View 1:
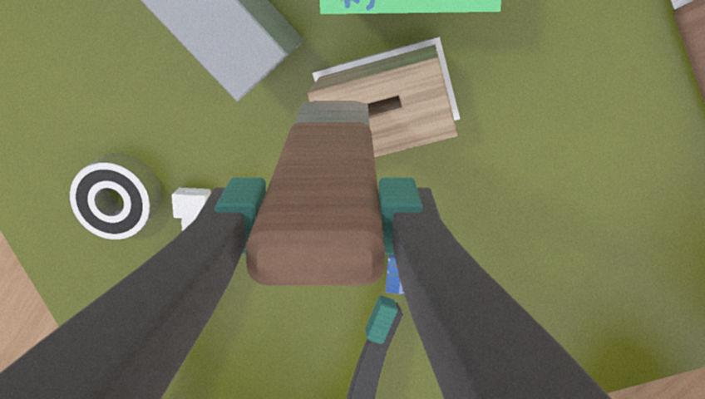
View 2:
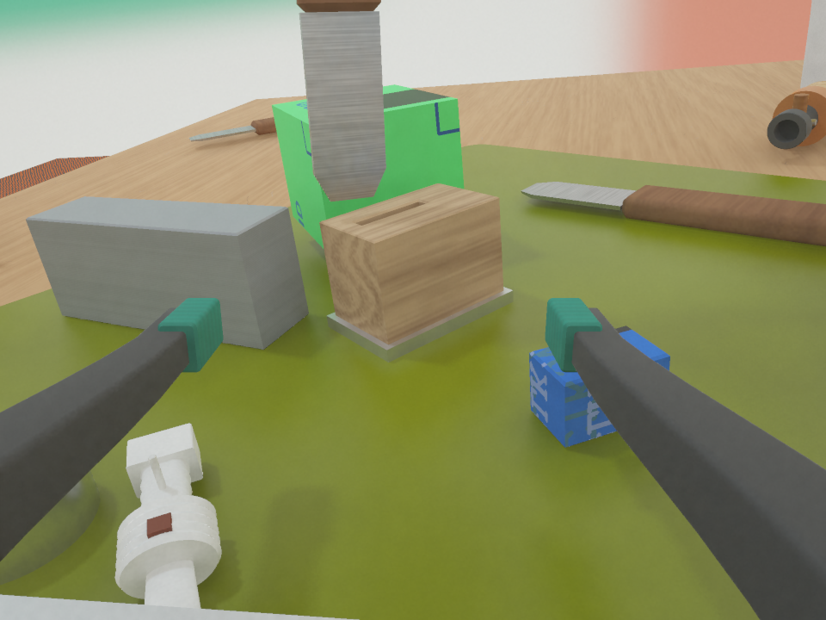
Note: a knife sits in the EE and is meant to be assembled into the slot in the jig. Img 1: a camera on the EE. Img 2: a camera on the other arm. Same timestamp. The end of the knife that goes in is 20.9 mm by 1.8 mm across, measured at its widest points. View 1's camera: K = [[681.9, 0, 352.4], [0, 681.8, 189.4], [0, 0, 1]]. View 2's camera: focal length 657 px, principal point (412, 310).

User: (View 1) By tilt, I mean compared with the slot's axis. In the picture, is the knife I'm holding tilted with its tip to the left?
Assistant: Yes

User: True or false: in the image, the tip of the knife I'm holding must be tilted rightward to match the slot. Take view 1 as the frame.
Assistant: True

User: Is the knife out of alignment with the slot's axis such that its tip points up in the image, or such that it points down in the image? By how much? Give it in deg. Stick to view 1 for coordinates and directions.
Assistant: down, 1°

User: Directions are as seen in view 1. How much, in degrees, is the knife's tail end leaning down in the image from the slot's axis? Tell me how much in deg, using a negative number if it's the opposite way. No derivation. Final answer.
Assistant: -1

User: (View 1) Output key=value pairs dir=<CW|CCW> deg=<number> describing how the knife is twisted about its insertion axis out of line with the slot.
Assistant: dir=CW deg=16

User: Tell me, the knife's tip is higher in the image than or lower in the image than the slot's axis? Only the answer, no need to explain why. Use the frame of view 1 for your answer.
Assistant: higher
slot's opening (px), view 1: (366, 110)
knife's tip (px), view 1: (335, 101)
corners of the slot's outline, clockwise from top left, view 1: (331, 113), (398, 95), (402, 107), (335, 125)
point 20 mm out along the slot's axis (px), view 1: (362, 125)
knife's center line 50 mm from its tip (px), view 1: (330, 138)
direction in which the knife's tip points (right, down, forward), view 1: [0.00, -0.32, 0.95]
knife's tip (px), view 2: (352, 198)
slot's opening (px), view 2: (391, 211)
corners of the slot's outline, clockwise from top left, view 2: (353, 221), (418, 199), (427, 202), (362, 224)
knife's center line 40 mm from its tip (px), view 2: (342, 48)
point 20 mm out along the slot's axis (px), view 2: (383, 142)
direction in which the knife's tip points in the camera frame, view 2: [0.03, 0.92, 0.39]
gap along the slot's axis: 5 mm
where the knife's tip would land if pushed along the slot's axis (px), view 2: (354, 215)
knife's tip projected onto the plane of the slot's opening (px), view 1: (336, 98)

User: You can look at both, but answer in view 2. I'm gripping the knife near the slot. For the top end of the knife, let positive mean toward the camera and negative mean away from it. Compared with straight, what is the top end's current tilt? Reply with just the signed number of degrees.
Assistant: -3

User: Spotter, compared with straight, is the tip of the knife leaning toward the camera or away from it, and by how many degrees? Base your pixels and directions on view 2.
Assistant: Toward the camera, 3°
